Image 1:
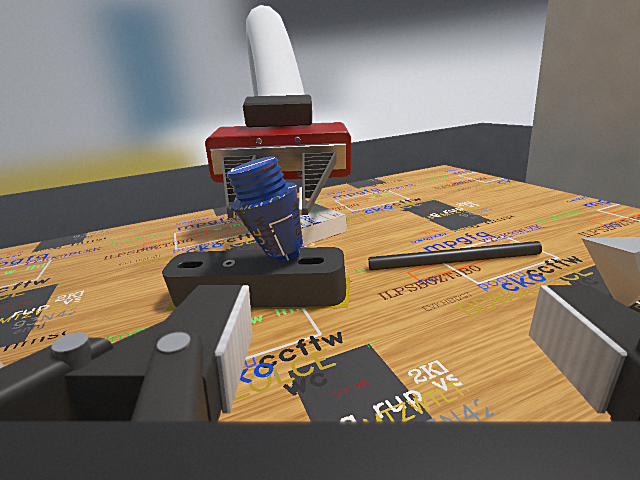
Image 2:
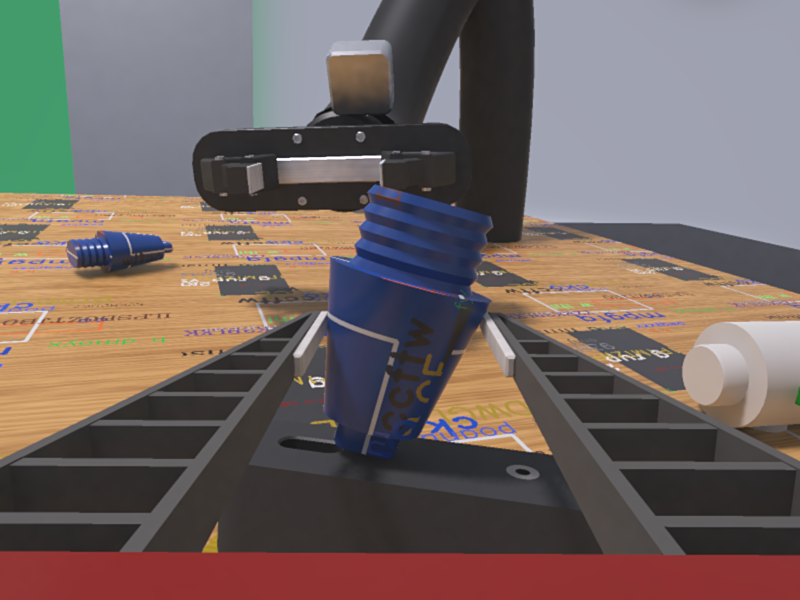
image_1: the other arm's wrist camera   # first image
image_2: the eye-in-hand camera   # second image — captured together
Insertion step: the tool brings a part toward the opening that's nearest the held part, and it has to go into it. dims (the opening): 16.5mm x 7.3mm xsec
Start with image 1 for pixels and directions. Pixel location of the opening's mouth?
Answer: x=310, y=260
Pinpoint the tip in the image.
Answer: x=288, y=257
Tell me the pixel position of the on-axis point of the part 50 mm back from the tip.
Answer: x=260, y=187
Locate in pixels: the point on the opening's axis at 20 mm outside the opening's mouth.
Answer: x=306, y=233
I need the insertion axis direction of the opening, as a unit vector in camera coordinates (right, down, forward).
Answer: [0.10, 0.87, 0.49]
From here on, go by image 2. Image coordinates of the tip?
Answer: x=364, y=448
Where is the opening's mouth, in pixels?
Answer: x=311, y=444
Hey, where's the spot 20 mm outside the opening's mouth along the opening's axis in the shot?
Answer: x=315, y=369
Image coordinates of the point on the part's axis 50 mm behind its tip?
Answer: x=417, y=258
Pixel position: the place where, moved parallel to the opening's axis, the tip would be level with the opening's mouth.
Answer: x=363, y=454
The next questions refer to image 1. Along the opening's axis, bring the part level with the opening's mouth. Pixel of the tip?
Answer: x=288, y=259
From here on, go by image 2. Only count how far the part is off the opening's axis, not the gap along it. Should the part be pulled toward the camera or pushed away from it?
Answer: pushed
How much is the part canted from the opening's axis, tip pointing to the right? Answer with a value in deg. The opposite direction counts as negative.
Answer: -11
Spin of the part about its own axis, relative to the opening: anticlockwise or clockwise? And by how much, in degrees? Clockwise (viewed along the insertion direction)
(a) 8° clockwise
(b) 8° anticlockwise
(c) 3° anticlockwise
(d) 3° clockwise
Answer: b
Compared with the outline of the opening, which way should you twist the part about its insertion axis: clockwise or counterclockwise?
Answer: Twist it clockwise.
